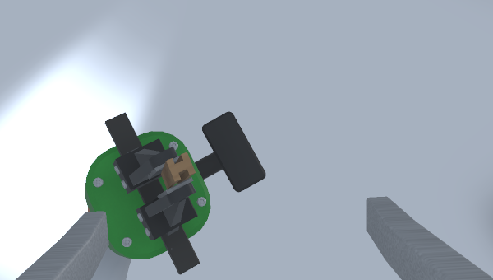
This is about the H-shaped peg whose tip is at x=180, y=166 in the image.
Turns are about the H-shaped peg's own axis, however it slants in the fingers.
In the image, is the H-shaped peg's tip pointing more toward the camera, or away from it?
Toward
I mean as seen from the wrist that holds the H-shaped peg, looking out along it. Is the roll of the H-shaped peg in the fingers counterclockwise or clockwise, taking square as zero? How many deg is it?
Counterclockwise, 4 degrees
